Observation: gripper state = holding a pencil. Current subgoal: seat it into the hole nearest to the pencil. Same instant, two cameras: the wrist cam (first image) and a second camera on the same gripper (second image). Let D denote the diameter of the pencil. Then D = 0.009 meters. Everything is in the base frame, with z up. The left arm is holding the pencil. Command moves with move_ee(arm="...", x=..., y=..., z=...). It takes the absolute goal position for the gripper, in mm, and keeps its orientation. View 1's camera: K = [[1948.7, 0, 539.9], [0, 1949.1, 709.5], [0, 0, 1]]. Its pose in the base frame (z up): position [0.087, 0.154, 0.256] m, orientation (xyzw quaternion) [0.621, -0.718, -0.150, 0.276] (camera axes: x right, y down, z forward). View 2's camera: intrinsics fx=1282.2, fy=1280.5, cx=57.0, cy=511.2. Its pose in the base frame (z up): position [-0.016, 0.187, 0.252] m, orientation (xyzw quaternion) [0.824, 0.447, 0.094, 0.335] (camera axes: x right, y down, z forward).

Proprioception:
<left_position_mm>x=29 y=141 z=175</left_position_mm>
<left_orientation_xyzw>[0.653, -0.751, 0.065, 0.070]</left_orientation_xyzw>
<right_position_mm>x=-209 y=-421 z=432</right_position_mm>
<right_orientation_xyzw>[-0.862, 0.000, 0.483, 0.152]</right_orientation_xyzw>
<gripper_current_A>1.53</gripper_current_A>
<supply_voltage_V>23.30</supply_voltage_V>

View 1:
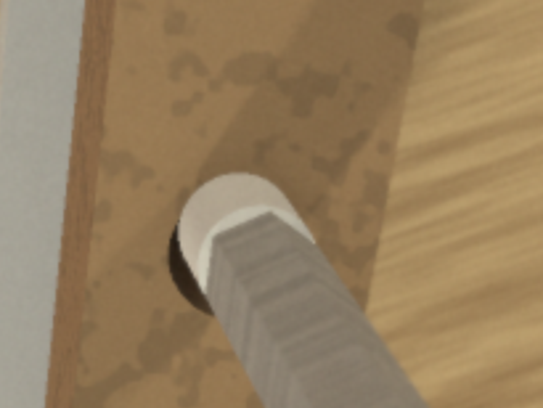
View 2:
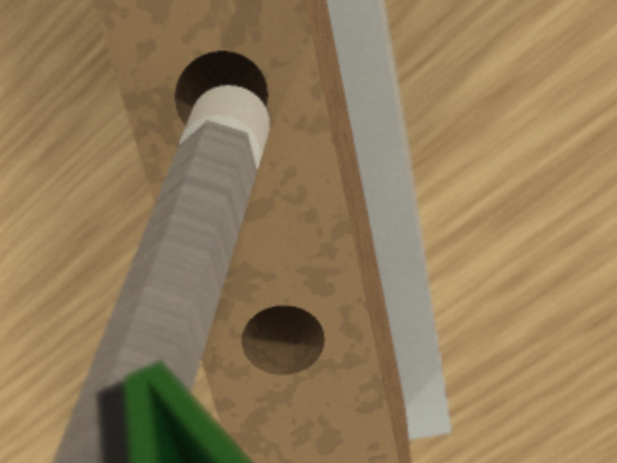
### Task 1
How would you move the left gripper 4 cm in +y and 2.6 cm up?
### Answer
move_ee(arm="left", x=29, y=181, z=201)
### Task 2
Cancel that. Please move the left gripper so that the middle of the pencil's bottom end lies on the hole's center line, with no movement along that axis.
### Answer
move_ee(arm="left", x=26, y=141, z=175)
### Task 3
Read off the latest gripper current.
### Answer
1.53 A
